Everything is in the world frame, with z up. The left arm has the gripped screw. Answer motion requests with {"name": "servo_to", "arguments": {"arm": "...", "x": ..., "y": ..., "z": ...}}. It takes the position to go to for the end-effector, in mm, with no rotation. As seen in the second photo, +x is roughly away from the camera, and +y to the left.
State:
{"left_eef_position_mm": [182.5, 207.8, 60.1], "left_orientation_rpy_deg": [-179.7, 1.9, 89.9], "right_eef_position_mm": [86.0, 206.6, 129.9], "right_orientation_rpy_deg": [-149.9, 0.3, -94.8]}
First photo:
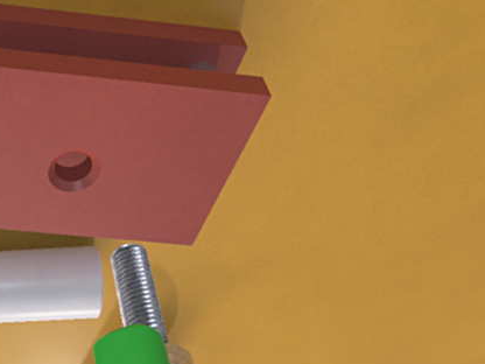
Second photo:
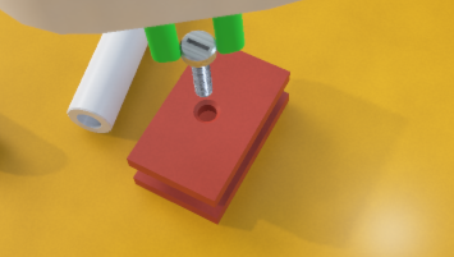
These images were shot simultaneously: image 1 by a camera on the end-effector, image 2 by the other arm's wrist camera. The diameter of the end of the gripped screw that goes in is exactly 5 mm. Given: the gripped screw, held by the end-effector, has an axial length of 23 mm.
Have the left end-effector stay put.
{"name": "servo_to", "arguments": {"arm": "left", "x": 182.5, "y": 207.8, "z": 60.1}}
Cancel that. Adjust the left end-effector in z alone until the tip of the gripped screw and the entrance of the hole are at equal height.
{"name": "servo_to", "arguments": {"arm": "left", "x": 182.5, "y": 207.8, "z": 38.3}}
